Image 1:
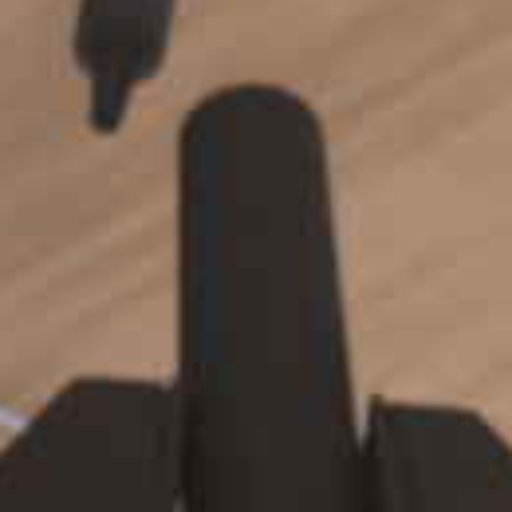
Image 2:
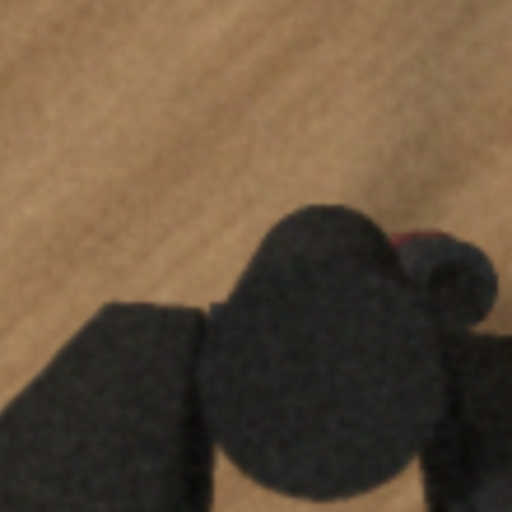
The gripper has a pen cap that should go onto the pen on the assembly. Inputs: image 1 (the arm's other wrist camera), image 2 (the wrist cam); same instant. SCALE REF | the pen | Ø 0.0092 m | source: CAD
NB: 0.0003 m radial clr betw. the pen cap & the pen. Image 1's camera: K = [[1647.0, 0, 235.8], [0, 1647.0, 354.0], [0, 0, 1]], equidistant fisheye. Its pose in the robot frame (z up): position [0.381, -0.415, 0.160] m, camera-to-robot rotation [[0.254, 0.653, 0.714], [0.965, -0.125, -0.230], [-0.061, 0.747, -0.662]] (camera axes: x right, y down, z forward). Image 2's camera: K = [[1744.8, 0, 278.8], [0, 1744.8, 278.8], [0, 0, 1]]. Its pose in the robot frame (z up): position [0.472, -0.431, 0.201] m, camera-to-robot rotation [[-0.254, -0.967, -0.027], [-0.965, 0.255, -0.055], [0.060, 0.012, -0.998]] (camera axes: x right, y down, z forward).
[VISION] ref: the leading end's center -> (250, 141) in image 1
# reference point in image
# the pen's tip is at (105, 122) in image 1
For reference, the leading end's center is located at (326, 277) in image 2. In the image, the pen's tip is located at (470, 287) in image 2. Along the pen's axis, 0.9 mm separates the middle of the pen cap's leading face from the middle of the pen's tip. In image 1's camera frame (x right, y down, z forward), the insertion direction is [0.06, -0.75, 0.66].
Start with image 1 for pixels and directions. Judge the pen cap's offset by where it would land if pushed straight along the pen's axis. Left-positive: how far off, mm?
-12.3 mm
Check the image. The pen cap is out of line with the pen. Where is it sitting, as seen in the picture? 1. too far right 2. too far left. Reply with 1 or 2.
1
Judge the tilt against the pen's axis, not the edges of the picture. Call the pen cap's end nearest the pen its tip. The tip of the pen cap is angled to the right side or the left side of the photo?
It is angled to the left side.
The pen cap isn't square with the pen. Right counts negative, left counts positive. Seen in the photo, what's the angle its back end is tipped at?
-5°
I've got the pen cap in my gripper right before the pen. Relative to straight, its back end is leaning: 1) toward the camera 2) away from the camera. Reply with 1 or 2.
1
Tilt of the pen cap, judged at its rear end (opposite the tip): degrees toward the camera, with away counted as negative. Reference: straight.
5°
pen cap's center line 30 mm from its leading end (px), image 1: (266, 398)
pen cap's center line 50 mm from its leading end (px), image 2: (322, 359)
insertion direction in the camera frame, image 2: [-0.06, -0.01, 1.00]
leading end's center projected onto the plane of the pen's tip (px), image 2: (325, 277)
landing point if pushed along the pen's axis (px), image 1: (251, 134)
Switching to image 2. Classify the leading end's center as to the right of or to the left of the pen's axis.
left
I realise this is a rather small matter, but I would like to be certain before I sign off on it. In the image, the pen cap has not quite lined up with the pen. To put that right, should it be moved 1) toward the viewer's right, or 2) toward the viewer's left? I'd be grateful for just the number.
1
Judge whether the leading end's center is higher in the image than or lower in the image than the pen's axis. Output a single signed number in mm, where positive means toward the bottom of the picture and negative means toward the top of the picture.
-0.8
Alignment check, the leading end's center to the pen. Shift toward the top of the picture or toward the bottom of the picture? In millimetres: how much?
down, 0.8 mm
